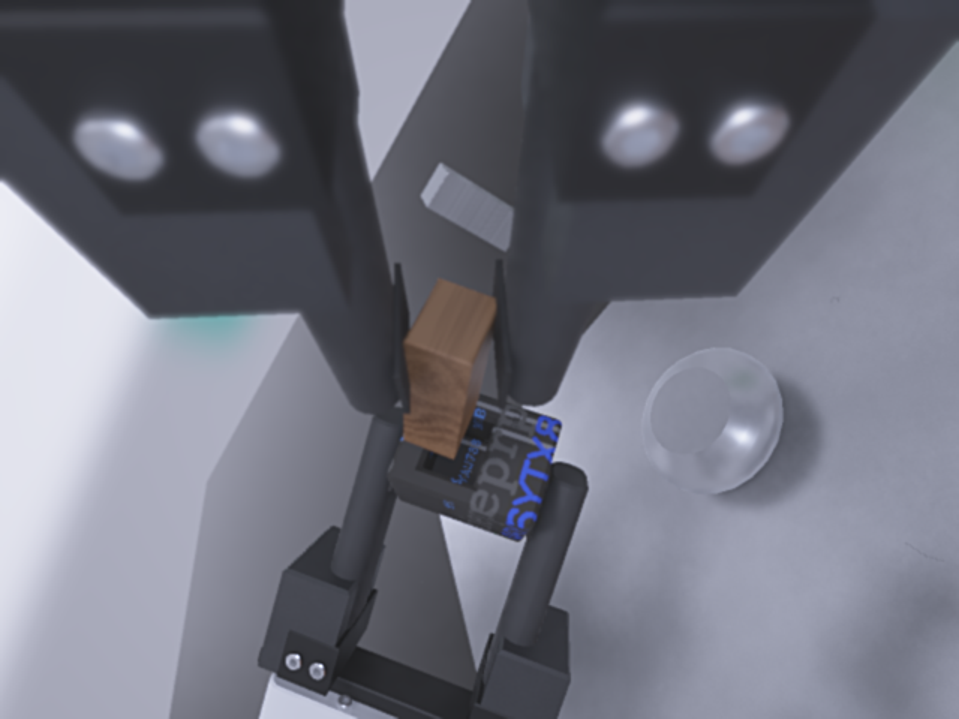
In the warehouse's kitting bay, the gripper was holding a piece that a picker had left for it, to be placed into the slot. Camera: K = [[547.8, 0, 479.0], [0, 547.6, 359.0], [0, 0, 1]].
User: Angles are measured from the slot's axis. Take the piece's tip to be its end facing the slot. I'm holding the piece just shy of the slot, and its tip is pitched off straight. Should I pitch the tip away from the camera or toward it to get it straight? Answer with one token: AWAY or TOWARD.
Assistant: AWAY
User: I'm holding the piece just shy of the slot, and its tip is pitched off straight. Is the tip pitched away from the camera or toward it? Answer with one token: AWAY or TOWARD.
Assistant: TOWARD
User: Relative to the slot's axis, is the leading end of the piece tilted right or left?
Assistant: Left
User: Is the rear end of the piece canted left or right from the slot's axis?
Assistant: Right
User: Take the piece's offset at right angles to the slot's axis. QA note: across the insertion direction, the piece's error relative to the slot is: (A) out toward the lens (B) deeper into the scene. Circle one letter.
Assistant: B
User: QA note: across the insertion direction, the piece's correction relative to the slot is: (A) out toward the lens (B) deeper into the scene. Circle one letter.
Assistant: A
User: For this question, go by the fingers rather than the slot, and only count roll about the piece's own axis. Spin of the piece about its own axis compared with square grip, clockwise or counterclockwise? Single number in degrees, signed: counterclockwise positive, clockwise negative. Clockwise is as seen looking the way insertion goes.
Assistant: -23.4
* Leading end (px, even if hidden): (441, 421)
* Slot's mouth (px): (459, 444)
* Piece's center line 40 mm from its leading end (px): (452, 334)
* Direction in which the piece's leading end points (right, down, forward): [-0.12, 0.54, 0.83]
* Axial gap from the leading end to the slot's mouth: 12.9 mm
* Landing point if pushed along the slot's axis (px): (442, 436)
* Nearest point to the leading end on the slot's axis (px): (458, 430)
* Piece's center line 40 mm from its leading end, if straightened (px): (433, 357)
